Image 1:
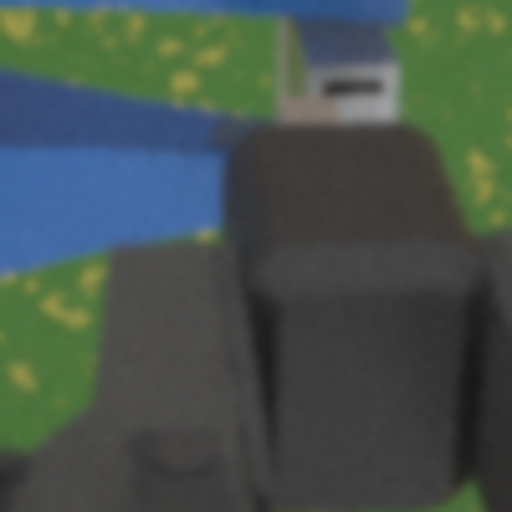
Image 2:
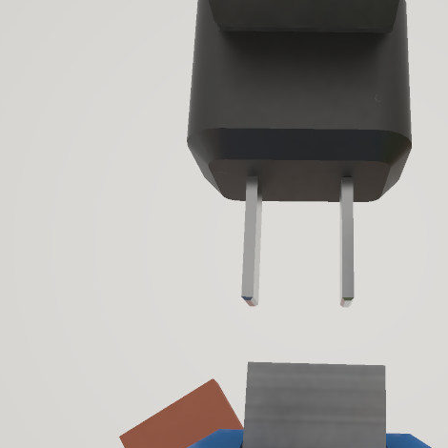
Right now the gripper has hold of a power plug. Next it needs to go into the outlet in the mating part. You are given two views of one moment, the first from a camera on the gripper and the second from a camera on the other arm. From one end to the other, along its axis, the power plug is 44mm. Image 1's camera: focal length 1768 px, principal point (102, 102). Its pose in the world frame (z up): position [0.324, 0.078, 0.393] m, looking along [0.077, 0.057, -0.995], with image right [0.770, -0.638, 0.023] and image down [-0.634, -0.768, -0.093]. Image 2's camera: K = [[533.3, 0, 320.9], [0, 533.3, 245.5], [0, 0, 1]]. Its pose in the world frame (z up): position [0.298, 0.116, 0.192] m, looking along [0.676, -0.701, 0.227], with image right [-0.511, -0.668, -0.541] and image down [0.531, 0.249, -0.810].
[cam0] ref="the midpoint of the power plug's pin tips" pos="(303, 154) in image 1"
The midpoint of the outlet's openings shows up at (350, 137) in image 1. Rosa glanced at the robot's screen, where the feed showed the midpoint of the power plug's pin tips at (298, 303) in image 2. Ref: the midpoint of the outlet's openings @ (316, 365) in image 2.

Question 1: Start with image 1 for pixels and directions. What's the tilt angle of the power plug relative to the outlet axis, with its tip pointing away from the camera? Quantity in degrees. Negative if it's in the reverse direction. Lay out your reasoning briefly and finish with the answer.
Tip at (303, 154)
30 mm back along its center line: (343, 313)
If it were straight, that would be at (349, 317)
The difference has a component of 5.8 px nearer to the camera
At about 8.68 px/mm, that's 5.8 / 8.68 = 0.7 mm
Its rear end leans asin(0.7 / 30) = 1° that way, so its tip points further from the camera
Final answer: 1

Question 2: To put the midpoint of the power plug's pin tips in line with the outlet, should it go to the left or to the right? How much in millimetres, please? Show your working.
Tip at (303, 154), outlet at (350, 137)
Gap along the axis ≈ 7.5 mm
Pushed straight in, it lands at (293, 119)
Its miss has a component of 49.7 px to the left
Scale that way ≈ 8.98 px/mm
Offset = 49.7 / 8.98 = 5.5 mm
Final answer: Right, 5.5 mm

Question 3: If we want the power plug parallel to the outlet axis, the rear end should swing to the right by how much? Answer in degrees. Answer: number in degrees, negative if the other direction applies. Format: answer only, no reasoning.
1

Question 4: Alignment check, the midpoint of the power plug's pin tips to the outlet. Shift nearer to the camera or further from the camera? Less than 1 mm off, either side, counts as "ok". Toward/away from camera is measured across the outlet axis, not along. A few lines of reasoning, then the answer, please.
Image 1: tip at (303, 154), outlet at (350, 137)
Image 2: tip at (298, 303), outlet at (316, 365)
Let g be the gap along the axis, d the offset away from image 1's camera, and s the offset to the right in image 1
s ≈ -5.5 mm
In image 1 it looks 0.1 mm out along the axis: 0.53 g + 0.85 d + 0.02 s = 0.1
In image 2 it looks 7.9 mm out along the axis: 1.0 g - 0.02 d - 0.05 s = 7.9
Solving: g = 7.5 mm, d = -4.5 mm
Final answer: Further
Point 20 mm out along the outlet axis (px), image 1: (383, 234)
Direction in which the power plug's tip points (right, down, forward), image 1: [-0.03, -0.47, 0.88]
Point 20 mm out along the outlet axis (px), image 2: (320, 229)
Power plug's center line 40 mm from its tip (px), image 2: (303, 39)
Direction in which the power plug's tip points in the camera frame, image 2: [-0.01, 0.97, -0.26]
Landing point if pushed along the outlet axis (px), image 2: (296, 362)
